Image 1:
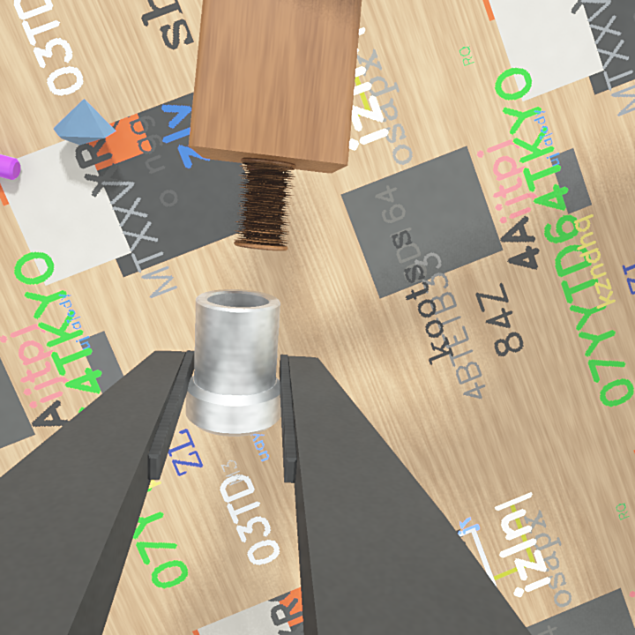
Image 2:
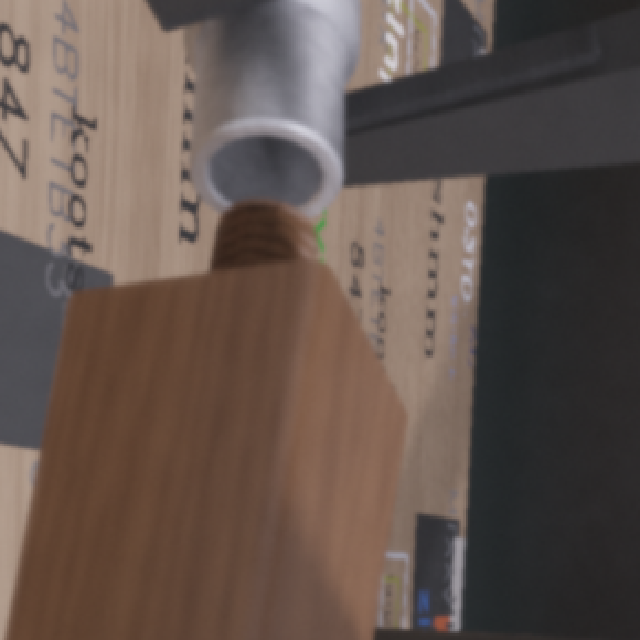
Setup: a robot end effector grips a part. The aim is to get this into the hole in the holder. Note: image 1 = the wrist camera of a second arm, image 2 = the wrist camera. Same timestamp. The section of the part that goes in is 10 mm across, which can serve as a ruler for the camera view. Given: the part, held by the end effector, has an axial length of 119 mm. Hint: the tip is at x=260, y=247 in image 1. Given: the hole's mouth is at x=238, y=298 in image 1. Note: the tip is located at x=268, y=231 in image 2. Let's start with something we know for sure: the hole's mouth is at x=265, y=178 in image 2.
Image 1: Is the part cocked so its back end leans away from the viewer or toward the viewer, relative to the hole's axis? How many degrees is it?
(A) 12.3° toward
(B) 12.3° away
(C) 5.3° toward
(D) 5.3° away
D

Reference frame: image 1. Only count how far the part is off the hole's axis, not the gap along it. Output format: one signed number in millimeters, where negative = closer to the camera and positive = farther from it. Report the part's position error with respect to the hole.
-2.3

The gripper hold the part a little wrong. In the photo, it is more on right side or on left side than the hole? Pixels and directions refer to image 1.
Right side

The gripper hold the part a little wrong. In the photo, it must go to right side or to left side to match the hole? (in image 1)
Left side

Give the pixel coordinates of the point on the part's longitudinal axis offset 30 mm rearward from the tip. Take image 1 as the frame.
x=277, y=69

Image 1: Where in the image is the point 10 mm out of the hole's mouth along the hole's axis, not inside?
x=240, y=244

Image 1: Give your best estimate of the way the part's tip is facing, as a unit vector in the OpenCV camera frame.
[-0.11, 0.98, 0.18]

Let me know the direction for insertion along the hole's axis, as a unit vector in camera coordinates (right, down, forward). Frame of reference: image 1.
[-0.07, 0.96, 0.27]

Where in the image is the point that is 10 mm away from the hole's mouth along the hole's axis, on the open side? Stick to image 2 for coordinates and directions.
x=261, y=259

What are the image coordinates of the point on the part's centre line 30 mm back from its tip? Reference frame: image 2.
x=220, y=504

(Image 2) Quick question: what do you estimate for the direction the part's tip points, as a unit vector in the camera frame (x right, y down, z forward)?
[0.12, -0.92, 0.38]

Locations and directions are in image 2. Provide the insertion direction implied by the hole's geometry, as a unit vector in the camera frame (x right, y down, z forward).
[0.02, -0.93, 0.38]

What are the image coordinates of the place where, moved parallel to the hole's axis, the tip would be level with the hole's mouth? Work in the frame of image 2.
x=272, y=148

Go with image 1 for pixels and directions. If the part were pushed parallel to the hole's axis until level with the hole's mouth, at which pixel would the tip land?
x=258, y=302

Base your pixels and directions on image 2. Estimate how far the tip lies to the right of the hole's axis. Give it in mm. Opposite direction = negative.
0.5
